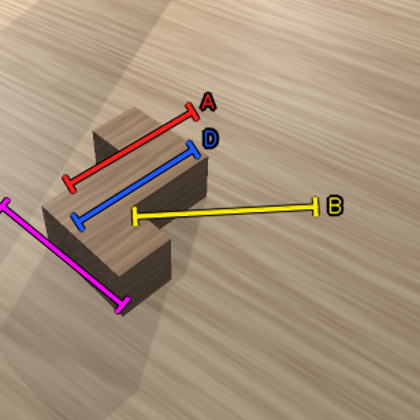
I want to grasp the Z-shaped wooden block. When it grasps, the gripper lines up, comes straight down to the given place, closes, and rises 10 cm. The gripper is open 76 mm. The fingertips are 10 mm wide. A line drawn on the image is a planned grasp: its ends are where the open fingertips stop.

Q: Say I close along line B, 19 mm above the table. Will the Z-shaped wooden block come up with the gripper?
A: No
